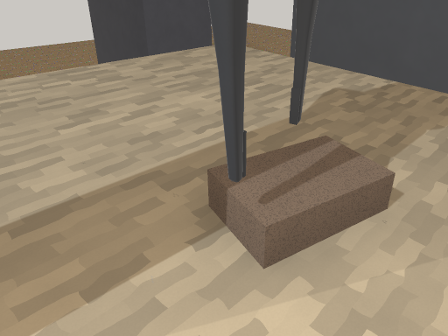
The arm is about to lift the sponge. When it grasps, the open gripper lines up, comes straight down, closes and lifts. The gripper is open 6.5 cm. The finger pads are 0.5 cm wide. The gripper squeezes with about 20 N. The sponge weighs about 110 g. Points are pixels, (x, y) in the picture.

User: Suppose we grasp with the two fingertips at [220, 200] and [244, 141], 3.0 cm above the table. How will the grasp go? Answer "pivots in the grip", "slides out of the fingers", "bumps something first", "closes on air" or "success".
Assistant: closes on air
